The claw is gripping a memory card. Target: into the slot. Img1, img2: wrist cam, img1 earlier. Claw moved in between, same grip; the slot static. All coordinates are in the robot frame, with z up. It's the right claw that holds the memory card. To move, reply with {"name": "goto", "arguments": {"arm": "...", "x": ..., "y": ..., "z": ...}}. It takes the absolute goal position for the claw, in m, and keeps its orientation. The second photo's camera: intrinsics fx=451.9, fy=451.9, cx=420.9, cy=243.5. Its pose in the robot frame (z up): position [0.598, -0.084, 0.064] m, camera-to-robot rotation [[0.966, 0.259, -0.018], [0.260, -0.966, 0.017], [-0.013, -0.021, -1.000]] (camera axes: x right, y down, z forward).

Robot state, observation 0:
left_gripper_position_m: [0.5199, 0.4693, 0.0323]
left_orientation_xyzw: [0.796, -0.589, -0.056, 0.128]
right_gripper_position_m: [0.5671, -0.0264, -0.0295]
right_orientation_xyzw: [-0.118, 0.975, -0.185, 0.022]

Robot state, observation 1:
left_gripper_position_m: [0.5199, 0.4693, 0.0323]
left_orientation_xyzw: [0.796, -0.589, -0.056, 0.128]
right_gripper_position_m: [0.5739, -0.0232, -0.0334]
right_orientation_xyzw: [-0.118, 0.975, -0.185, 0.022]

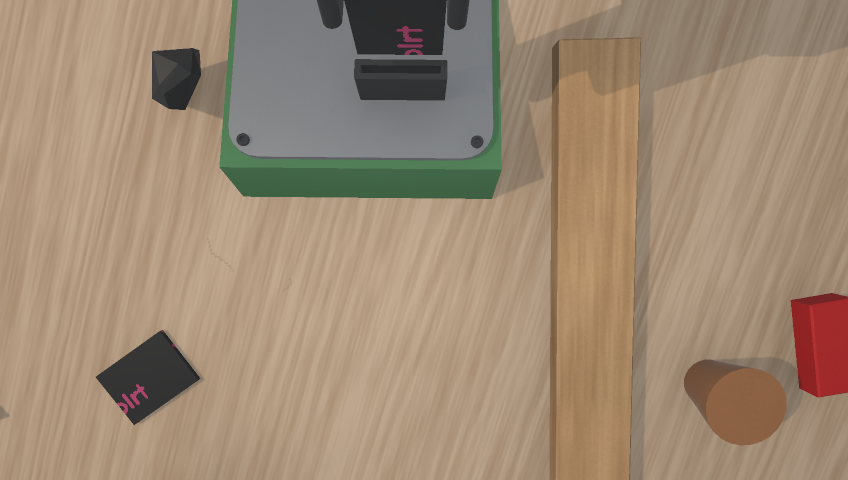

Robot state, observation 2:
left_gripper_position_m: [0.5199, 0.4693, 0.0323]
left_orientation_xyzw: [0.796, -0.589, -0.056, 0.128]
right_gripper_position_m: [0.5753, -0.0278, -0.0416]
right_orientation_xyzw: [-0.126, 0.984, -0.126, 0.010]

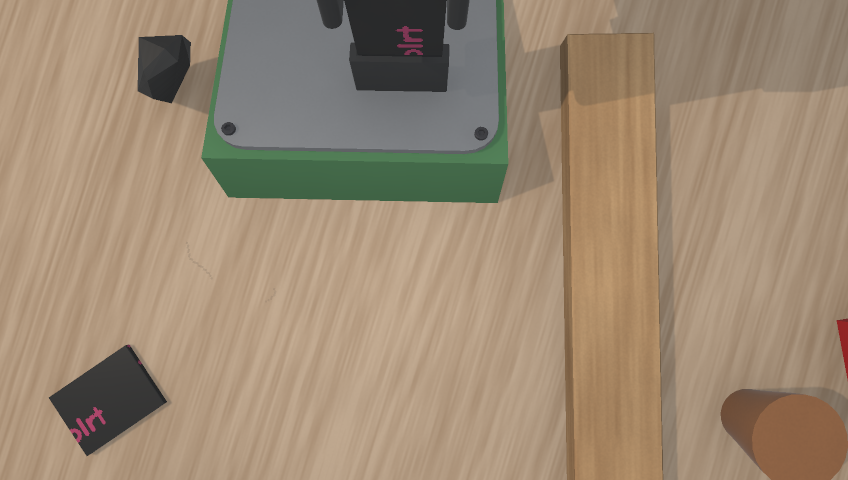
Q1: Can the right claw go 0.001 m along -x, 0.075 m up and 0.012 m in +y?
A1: {"name": "goto", "arguments": {"arm": "right", "x": 0.5743, "y": -0.0158, "z": 0.0334}}
